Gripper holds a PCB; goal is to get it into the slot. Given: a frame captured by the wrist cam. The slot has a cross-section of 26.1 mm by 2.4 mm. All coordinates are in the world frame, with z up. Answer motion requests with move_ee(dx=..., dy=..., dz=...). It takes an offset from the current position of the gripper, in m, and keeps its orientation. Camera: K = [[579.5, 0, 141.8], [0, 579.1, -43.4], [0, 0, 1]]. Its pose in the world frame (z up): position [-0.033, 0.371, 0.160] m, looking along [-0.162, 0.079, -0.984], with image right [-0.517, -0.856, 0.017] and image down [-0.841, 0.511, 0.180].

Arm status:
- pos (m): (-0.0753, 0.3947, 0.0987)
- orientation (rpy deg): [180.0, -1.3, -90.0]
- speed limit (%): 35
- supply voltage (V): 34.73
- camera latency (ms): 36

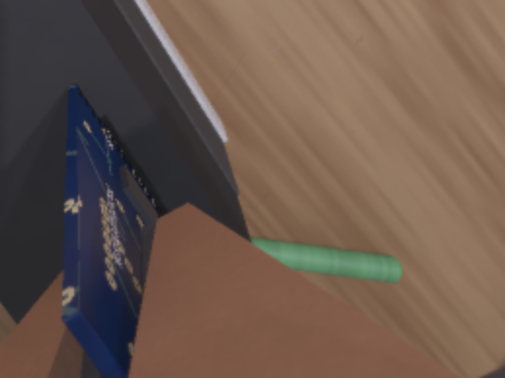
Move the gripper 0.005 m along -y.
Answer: move_ee(dx=0.0000, dy=-0.0050, dz=0.0000)
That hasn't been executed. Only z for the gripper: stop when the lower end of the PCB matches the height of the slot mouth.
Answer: move_ee(dx=0.0000, dy=0.0000, dz=-0.0010)
